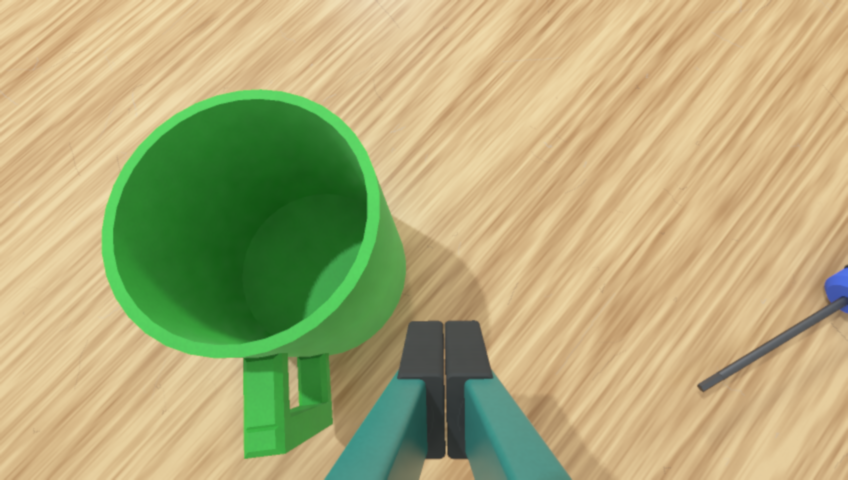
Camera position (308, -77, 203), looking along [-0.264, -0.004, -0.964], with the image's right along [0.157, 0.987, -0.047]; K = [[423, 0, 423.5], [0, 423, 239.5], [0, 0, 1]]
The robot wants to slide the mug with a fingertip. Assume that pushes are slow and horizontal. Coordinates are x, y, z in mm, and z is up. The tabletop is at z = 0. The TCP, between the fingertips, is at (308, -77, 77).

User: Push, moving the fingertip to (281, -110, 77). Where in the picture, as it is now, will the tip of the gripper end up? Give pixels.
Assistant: (323, 280)

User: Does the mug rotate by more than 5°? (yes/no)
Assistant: no
